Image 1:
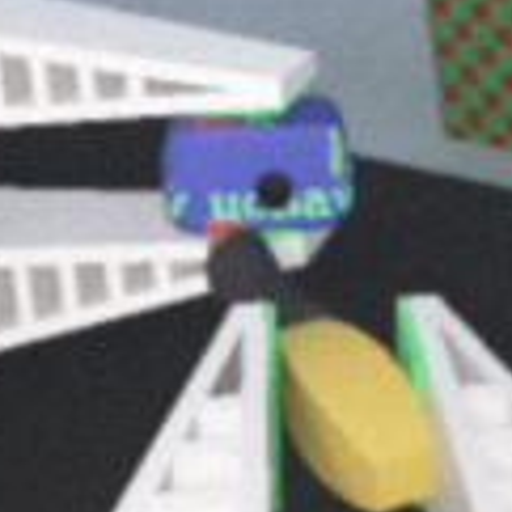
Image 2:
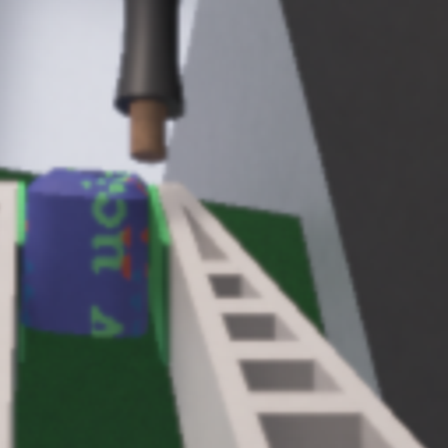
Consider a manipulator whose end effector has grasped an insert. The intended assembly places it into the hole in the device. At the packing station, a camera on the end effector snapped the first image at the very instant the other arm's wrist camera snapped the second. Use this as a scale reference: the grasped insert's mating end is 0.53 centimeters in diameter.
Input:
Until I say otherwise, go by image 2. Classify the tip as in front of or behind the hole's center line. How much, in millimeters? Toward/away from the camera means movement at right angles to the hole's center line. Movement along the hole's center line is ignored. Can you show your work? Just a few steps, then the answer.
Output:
Image 2: tip at (147, 158), hole at (101, 174)
Image 1: tip at (223, 245), hole at (274, 191)
Let g be the gap along the axis, d the offset away from image 2's camera, and s the offset to the right in image 2
s ≈ 6.3 mm
In image 2 it looks 2.3 mm out along the axis: 1.0 g + 0.06 d = 2.3
In image 1 it looks -7.7 mm across the axis (right is positive): 1.0 d + 0.02 s = -7.7
Solving: g = 2.8 mm, d = -7.8 mm
Final answer: In front, 7.8 mm
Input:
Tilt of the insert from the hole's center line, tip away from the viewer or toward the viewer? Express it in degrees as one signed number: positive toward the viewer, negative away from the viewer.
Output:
21
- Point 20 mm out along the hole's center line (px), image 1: (277, 253)
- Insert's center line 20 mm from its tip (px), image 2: (151, 15)
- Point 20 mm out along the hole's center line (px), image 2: (104, 23)
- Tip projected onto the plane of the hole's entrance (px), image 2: (147, 181)
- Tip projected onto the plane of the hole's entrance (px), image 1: (224, 237)
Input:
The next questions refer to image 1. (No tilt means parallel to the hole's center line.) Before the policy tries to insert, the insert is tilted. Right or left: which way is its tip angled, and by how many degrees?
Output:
Left, 21 degrees
